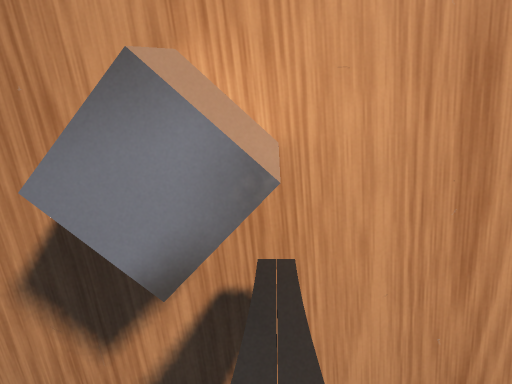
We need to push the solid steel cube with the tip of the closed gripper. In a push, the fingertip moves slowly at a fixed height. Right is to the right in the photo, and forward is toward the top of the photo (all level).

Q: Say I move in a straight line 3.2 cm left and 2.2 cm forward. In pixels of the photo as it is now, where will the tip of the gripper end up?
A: (166, 207)

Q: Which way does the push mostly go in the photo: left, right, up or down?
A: left

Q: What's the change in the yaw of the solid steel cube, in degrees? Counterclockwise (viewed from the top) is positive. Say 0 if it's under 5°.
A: -31
